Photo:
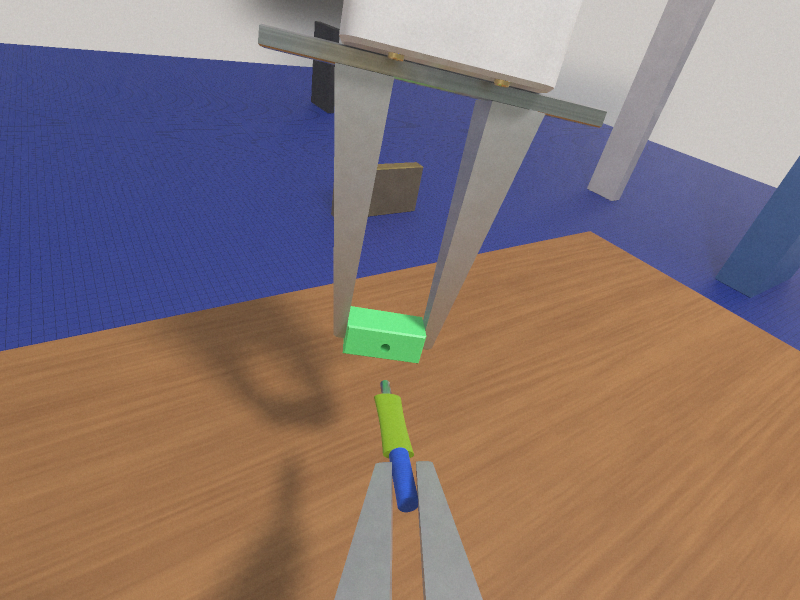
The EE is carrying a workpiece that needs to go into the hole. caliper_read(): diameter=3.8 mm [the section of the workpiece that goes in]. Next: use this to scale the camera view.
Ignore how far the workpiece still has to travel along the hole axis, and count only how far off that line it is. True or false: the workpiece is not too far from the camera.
False
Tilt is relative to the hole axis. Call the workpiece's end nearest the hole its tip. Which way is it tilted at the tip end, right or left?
left
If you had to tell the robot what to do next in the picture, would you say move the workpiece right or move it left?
I'd say move it right.
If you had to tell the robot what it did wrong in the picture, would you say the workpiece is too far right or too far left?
I'd say it's too far left.
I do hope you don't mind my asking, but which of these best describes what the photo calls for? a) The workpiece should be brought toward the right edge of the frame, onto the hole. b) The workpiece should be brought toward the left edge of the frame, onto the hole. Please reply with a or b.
a
